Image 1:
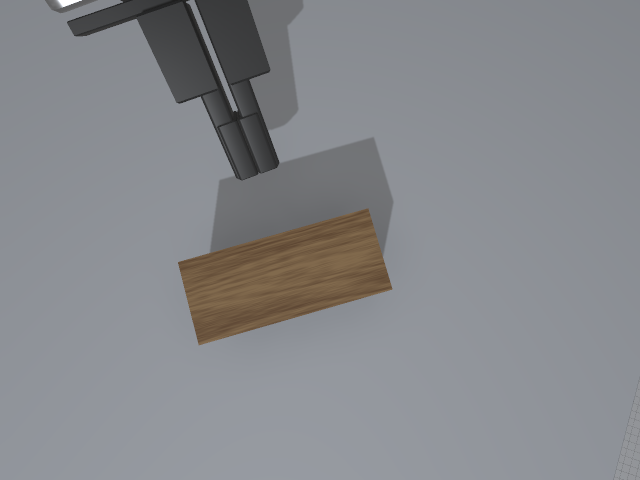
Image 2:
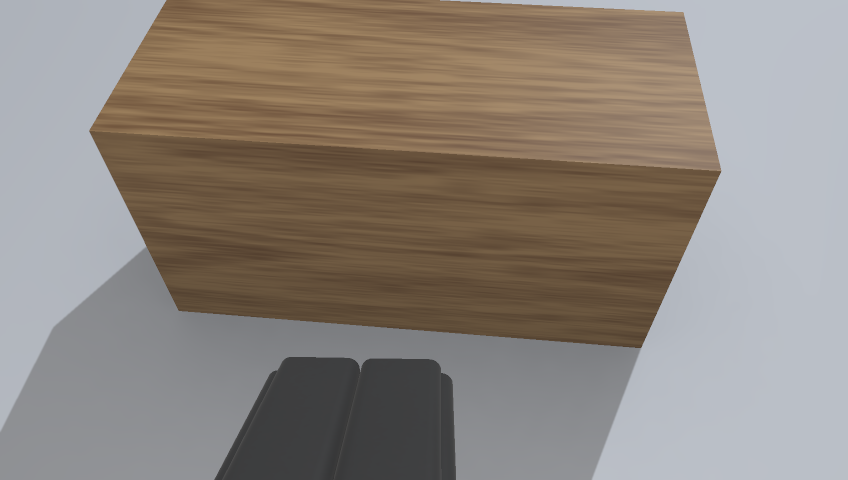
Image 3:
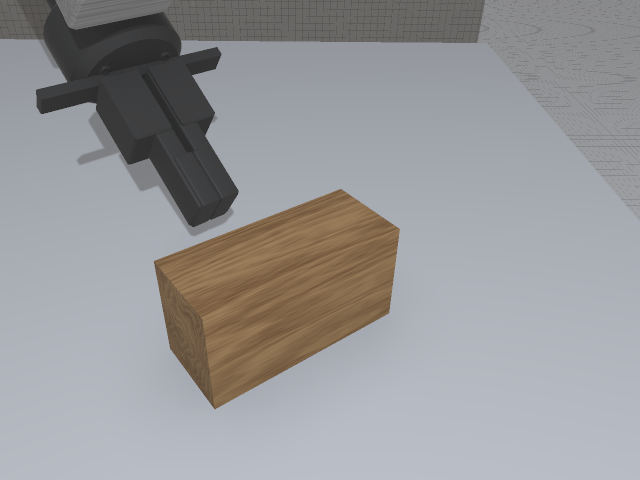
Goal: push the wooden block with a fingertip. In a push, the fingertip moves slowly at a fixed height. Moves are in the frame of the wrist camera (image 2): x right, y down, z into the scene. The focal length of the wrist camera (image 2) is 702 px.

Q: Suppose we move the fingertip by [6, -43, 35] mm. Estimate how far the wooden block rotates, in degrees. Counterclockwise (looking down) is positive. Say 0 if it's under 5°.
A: 0
